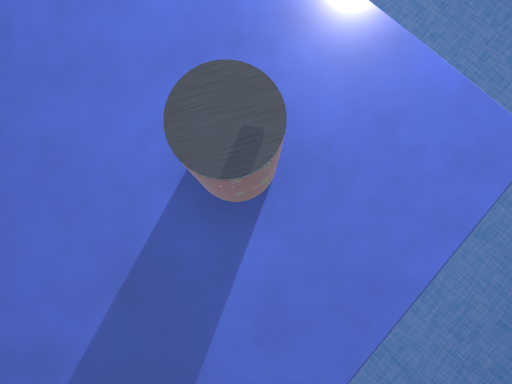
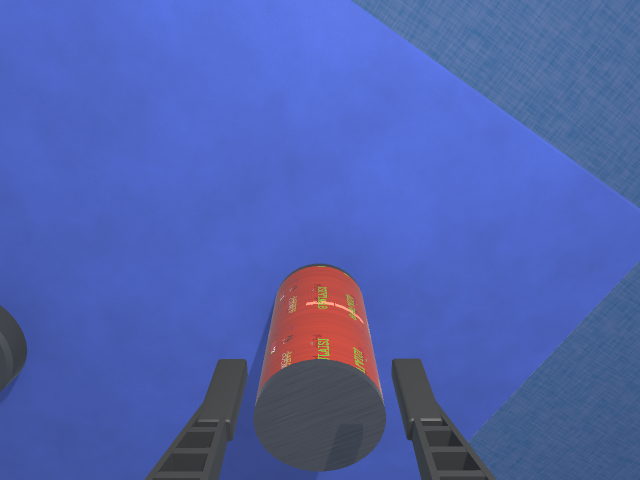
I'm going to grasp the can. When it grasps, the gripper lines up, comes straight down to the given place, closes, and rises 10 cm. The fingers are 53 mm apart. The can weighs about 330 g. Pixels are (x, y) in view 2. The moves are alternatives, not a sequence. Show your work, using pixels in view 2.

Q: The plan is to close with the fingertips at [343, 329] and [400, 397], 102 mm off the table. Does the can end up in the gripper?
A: Way in: clear.
The fingers overlap it by 20 mm from their tips.
They meet a corner or a slope.
That's too steep for friction to hold.
Answer: No

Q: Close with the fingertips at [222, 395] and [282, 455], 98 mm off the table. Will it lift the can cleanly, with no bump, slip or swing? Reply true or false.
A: Way in: clear.
Between the pads: nothing. They close 10 mm to the side of it.
Answer: false
